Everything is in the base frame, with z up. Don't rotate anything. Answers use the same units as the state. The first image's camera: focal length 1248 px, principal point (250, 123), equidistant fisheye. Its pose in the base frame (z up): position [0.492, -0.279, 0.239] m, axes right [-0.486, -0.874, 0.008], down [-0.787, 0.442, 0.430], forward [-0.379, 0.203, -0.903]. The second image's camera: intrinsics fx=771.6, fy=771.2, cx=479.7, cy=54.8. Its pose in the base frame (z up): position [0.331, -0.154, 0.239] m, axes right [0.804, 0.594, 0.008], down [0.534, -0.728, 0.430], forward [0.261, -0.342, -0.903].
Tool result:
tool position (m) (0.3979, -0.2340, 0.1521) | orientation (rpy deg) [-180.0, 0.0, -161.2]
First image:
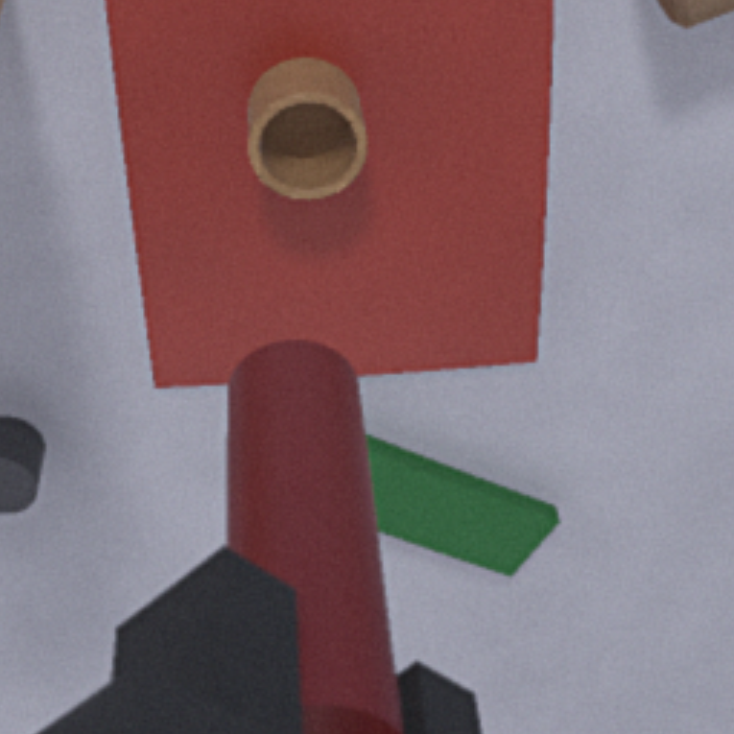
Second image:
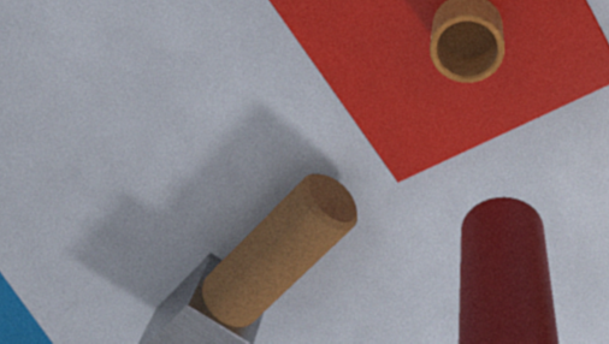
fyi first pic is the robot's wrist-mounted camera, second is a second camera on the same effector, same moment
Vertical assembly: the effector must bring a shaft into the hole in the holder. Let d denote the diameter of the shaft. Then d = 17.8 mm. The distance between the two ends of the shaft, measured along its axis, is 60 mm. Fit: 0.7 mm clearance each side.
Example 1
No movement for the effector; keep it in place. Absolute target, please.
(0.3979, -0.2340, 0.1521)
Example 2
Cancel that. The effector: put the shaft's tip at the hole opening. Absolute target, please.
(0.3896, -0.2365, 0.0667)
